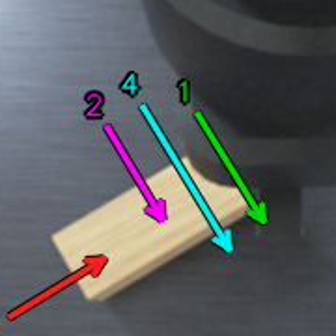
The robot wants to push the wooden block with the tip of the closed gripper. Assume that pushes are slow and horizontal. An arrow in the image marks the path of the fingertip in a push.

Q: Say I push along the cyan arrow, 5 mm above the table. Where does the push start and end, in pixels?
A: From (142, 106) to (228, 248)

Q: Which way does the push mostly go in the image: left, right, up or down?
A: down

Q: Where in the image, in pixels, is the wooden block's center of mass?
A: (162, 219)

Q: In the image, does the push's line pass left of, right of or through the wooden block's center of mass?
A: Right of it

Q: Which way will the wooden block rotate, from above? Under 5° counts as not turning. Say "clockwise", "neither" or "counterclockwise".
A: clockwise
